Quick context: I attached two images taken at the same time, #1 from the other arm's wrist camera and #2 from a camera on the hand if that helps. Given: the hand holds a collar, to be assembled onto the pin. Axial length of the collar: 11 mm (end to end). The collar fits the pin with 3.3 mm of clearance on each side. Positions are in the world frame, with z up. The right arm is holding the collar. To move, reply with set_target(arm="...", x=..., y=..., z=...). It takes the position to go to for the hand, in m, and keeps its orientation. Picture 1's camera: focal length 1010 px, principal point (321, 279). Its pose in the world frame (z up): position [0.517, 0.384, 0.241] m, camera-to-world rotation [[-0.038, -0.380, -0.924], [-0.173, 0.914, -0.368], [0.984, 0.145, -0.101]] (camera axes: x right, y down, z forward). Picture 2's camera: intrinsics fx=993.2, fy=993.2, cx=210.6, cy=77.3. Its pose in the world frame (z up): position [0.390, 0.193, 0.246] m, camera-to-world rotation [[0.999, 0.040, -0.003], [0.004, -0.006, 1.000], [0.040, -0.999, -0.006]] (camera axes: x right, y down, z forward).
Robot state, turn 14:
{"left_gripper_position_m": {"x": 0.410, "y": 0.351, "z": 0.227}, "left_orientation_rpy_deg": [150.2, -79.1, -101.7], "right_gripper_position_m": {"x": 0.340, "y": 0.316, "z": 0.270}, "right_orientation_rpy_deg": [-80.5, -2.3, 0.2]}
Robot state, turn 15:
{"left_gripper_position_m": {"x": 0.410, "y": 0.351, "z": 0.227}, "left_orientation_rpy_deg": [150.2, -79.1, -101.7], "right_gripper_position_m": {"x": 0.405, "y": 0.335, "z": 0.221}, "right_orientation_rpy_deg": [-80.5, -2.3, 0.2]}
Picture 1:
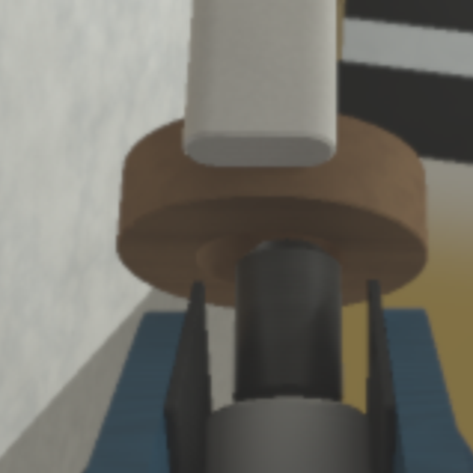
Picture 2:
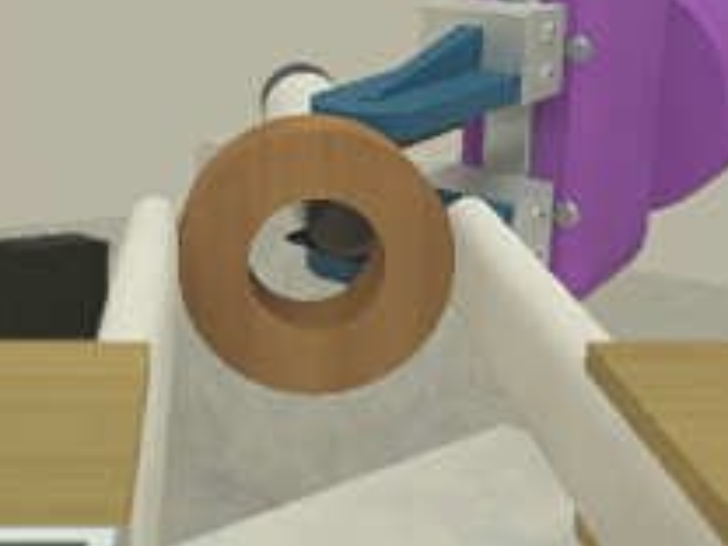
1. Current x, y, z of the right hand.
{"x": 0.405, "y": 0.335, "z": 0.221}
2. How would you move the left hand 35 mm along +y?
set_target(arm="left", x=0.410, y=0.386, z=0.227)
